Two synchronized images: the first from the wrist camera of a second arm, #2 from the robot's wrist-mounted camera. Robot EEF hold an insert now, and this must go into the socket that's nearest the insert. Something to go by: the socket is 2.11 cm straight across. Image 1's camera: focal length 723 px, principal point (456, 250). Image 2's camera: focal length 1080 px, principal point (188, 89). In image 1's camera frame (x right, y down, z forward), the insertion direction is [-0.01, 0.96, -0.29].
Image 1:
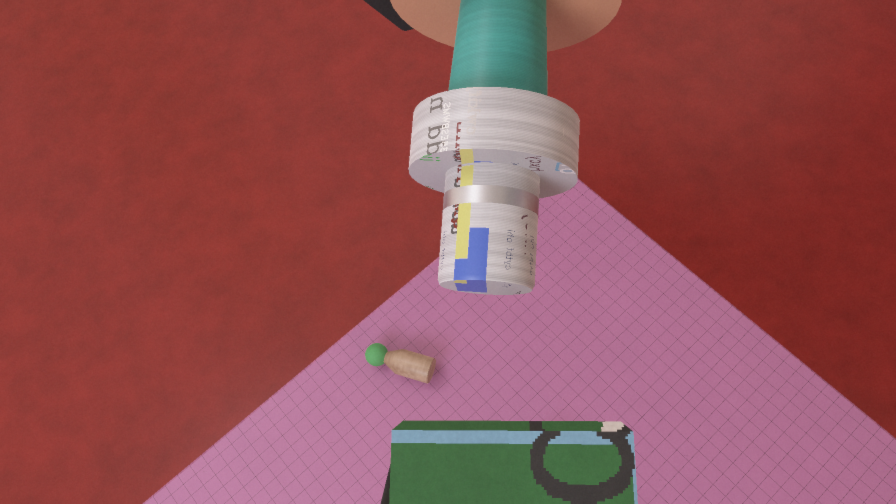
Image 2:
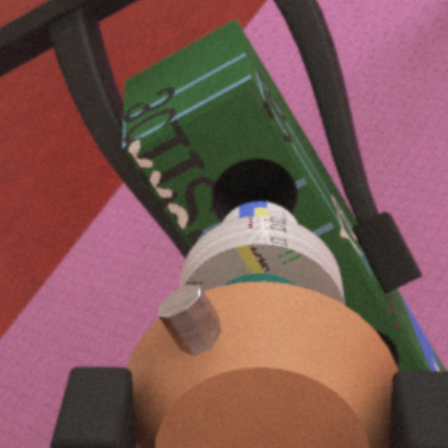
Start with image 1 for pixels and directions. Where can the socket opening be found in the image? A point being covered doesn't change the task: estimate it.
(490, 429)

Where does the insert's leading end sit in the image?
(485, 287)

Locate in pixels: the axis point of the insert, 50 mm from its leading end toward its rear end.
(500, 50)

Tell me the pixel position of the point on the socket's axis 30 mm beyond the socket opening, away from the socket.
(489, 276)

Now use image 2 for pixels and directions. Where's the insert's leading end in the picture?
(259, 237)

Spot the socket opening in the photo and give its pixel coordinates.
(254, 197)

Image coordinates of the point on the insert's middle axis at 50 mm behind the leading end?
(260, 366)

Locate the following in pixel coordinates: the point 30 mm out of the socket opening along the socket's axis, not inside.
(267, 260)

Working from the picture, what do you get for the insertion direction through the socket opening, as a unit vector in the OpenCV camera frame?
[-0.04, -0.39, 0.92]

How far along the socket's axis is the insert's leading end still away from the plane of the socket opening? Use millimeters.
27 mm

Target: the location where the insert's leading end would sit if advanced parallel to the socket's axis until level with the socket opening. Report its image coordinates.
(249, 183)

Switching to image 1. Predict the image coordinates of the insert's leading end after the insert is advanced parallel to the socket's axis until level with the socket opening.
(486, 428)

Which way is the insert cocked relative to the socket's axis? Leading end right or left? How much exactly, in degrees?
Left, 3.7°

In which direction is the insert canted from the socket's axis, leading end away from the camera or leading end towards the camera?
Away

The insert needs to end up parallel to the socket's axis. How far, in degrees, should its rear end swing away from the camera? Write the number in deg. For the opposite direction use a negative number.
5.0

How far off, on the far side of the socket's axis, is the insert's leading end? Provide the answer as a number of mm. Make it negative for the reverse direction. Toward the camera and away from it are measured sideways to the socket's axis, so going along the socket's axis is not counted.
-4

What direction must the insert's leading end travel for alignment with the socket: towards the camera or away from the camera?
Away

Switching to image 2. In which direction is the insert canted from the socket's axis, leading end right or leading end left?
Right
